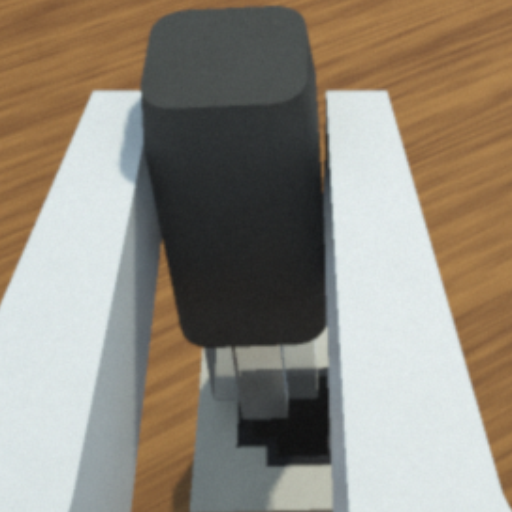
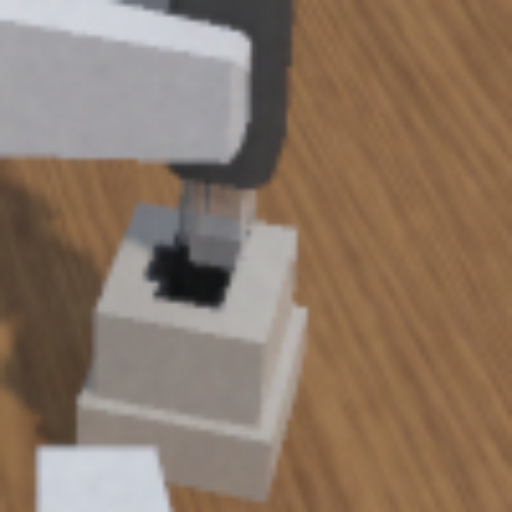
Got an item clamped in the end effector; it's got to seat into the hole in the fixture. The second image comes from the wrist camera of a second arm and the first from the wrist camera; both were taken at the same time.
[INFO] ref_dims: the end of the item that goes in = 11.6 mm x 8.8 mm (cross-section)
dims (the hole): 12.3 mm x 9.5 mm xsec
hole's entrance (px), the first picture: (301, 405)
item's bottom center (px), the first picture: (266, 373)
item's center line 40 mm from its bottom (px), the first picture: (233, 117)
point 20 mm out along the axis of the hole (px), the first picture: (293, 292)
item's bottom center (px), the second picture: (223, 240)
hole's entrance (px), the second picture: (198, 269)
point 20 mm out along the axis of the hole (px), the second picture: (203, 153)
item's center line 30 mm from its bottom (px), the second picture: (230, 57)
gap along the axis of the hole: 3 mm
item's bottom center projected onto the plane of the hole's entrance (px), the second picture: (222, 254)
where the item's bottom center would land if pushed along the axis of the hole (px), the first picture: (267, 386)
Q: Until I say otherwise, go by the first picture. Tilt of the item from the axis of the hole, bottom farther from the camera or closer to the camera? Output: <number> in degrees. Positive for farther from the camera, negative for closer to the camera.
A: 0.6
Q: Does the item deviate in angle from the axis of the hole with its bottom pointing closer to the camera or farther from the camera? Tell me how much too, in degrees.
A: farther, 0.6°
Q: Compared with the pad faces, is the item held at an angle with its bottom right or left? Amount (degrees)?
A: right, 3.5°
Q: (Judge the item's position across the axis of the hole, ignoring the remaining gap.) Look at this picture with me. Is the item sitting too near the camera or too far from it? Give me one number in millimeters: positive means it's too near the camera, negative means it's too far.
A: -3 mm
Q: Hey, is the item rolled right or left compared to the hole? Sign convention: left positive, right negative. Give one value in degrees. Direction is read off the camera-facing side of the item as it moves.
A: 0.0
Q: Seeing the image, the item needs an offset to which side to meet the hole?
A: The right
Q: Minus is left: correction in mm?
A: 4 mm
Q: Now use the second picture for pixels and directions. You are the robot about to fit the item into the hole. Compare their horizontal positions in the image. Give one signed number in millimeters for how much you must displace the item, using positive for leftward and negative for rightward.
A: +3 mm
